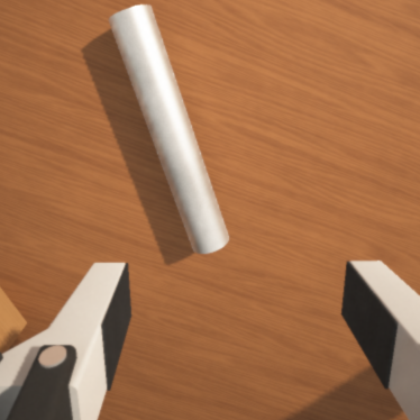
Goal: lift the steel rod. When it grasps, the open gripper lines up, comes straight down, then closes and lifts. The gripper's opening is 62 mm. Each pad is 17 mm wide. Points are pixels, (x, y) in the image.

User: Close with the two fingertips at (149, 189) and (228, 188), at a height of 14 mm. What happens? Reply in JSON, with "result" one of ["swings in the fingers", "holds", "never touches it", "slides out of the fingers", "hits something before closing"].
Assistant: {"result": "swings in the fingers"}
